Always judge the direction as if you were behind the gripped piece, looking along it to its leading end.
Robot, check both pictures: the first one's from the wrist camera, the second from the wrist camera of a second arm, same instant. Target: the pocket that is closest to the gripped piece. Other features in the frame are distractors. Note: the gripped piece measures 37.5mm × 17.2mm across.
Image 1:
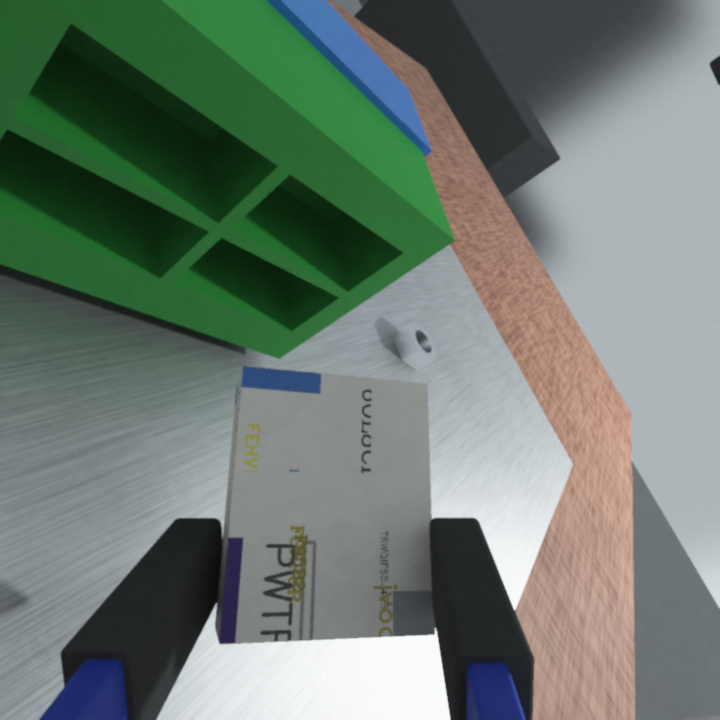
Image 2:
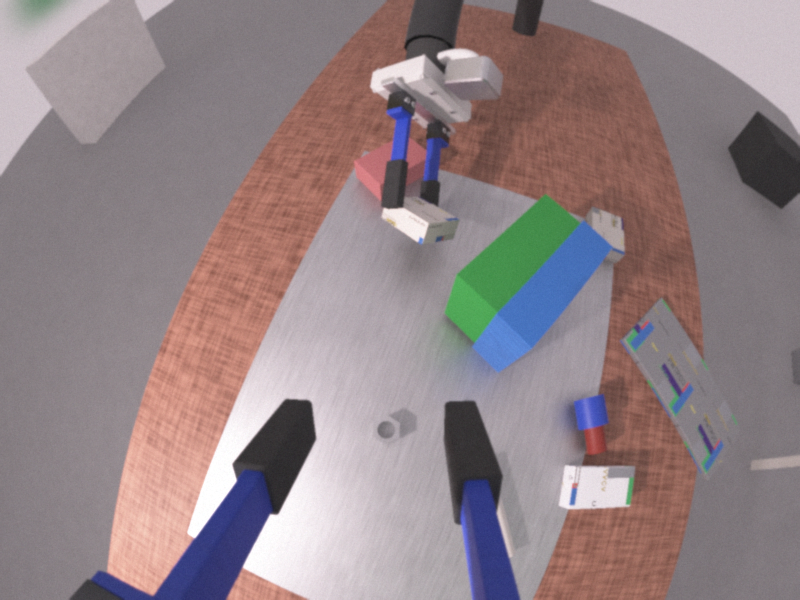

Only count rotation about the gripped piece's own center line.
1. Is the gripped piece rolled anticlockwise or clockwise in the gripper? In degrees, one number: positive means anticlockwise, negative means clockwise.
-20
